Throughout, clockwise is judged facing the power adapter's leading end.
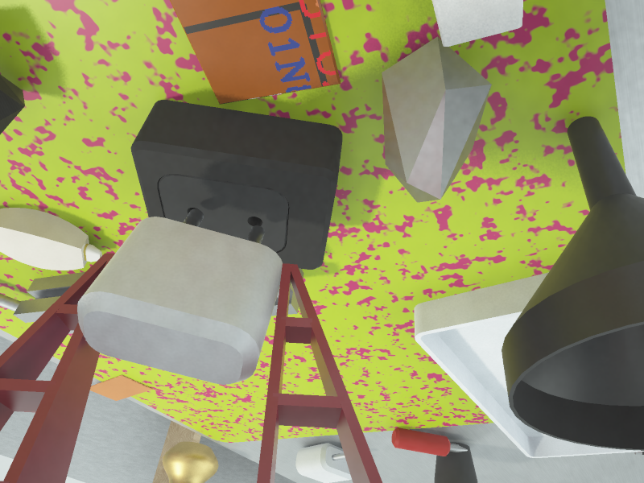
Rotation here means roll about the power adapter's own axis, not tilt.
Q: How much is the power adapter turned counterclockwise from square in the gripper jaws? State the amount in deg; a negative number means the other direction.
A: 10
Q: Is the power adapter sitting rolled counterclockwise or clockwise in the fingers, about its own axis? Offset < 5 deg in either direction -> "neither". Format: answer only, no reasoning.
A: counterclockwise
